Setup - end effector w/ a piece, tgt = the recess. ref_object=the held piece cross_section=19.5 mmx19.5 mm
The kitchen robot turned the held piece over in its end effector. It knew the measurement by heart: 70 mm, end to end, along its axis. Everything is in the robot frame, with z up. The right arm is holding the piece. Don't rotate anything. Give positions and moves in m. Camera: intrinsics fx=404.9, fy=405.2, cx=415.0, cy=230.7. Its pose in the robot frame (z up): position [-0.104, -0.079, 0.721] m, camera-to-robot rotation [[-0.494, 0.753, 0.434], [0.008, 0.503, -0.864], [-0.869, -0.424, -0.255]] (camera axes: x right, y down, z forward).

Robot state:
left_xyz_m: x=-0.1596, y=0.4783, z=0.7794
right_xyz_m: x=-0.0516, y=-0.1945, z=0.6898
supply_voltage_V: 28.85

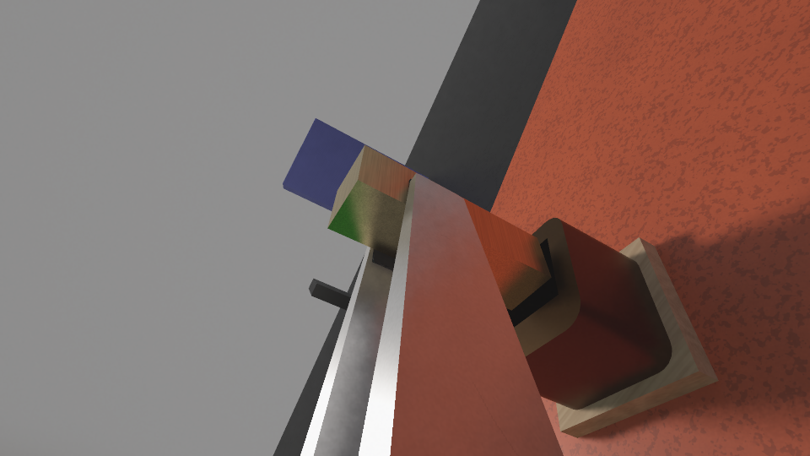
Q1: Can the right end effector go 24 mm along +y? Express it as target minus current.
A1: x=0.0000, y=0.0240, z=0.0000

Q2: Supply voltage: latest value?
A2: 28.85 V
